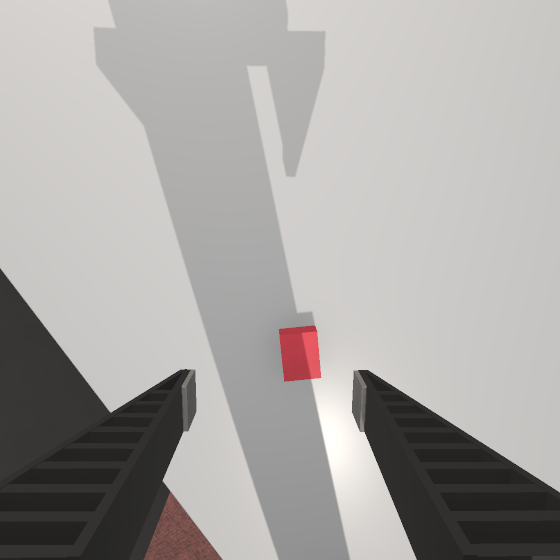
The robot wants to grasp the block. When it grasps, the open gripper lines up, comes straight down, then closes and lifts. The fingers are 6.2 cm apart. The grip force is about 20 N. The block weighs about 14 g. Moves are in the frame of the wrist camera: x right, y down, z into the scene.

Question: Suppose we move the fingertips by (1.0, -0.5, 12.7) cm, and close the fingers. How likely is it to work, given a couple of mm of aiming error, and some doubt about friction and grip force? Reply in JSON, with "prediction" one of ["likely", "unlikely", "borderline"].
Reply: {"prediction": "likely"}

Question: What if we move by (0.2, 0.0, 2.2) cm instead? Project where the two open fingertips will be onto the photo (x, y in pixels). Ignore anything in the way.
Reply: (212, 375) and (347, 376)

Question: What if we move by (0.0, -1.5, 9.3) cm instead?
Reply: (229, 322) and (323, 323)

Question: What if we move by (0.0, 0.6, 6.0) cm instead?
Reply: (221, 368) and (330, 368)

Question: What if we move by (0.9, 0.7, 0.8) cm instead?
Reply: (222, 402) and (369, 402)
